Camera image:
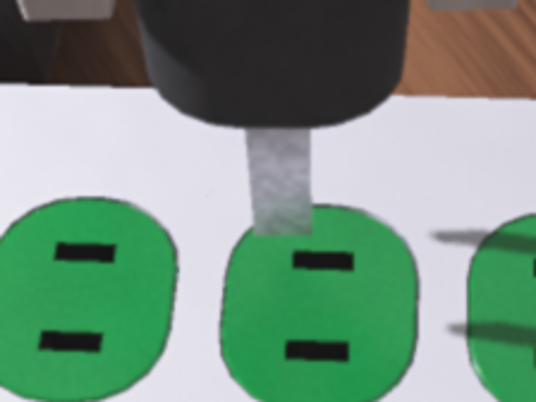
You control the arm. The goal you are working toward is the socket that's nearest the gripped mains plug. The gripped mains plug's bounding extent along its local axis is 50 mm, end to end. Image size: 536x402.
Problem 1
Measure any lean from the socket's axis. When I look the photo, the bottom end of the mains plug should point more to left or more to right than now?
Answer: right

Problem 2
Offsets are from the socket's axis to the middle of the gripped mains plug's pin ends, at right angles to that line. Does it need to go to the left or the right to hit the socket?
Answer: right

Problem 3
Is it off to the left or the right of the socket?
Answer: left

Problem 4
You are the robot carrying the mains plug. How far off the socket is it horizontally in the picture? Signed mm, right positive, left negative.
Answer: -3.3 mm

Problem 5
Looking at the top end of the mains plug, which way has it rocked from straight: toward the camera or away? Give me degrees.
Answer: Away from the camera, 3°

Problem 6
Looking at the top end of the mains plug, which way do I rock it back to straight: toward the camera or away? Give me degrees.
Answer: Toward the camera, 3°

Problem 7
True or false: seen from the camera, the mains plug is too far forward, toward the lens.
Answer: False

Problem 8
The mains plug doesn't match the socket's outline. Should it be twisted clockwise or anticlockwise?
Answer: clockwise
